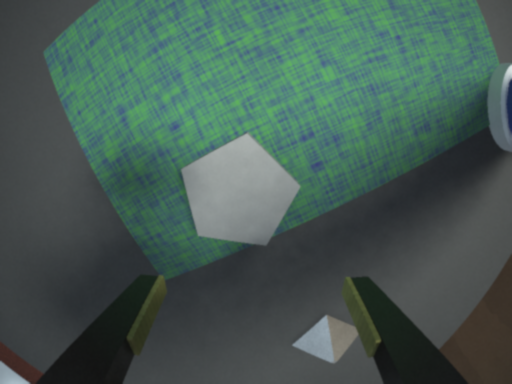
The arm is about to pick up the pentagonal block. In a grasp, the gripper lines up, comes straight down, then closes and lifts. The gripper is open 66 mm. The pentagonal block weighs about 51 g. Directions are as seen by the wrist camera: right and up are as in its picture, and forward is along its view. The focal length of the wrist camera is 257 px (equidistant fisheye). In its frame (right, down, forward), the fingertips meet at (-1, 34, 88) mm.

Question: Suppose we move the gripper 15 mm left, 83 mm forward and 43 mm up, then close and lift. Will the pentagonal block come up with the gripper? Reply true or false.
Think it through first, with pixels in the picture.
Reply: Open fingertips: (184, 178) and (281, 179)
Their height above the table: 8 mm
Way in: a finger hits the pentagonal block at (282, 176).
Answer: false
